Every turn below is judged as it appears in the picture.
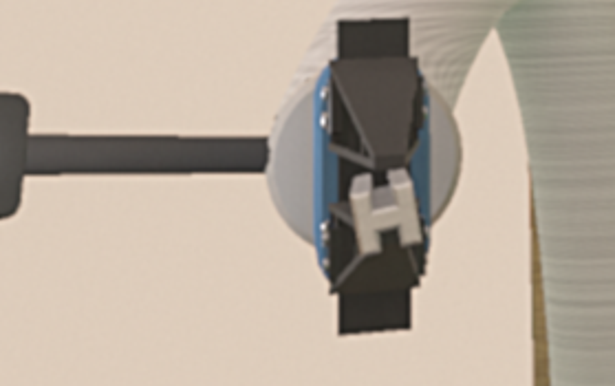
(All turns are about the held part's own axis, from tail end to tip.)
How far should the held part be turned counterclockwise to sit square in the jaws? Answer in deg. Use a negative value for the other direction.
-10
